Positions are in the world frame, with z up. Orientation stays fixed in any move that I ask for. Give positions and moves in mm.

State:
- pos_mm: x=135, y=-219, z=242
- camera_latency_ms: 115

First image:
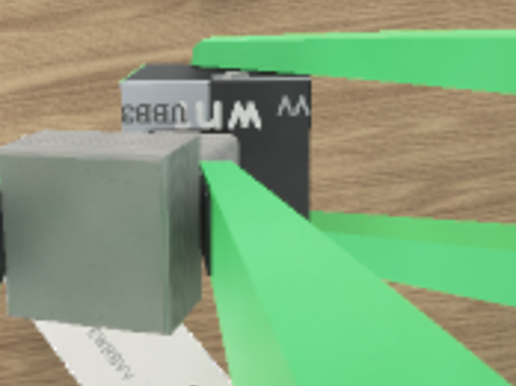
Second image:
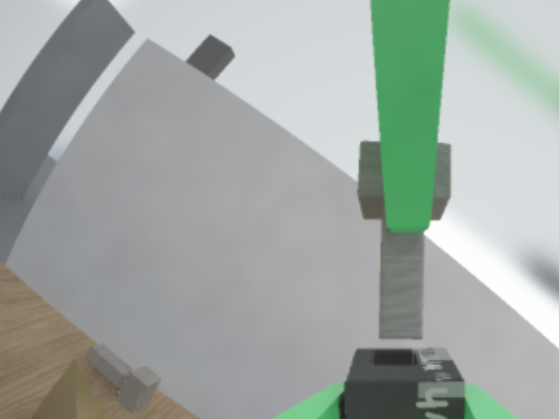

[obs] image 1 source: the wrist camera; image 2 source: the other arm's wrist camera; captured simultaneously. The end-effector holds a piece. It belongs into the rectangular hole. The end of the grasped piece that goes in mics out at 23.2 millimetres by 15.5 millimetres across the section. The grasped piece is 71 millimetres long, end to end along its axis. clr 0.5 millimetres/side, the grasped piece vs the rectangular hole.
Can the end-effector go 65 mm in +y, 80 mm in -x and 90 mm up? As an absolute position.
x=55, y=-154, z=332
